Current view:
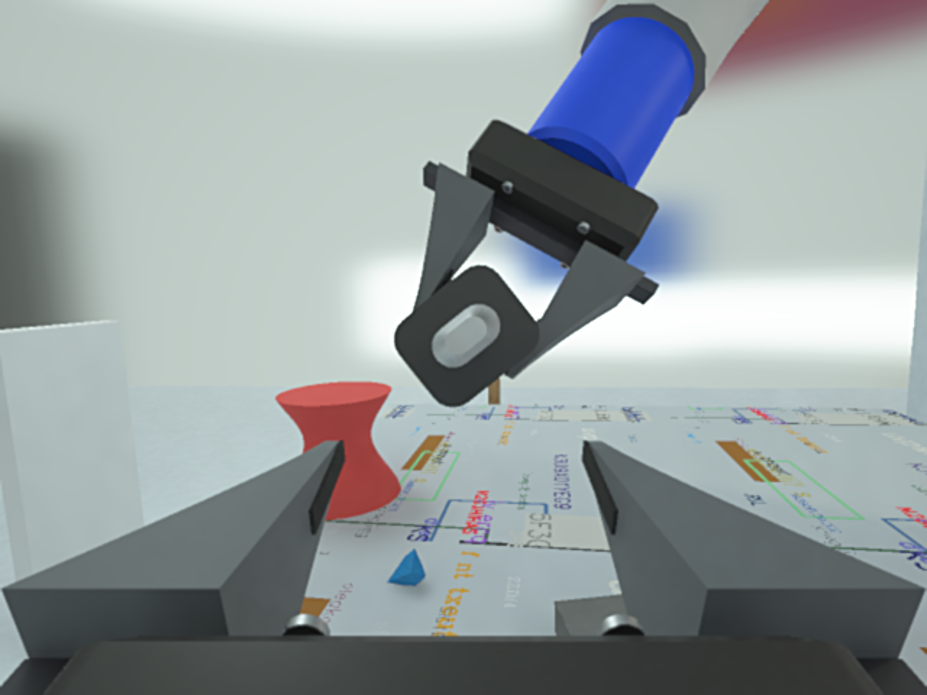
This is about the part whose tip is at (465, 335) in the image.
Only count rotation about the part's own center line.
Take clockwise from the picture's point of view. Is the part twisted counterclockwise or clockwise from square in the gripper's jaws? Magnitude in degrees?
Clockwise, 21°
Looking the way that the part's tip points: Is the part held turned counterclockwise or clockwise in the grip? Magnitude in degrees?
Counterclockwise, 21°
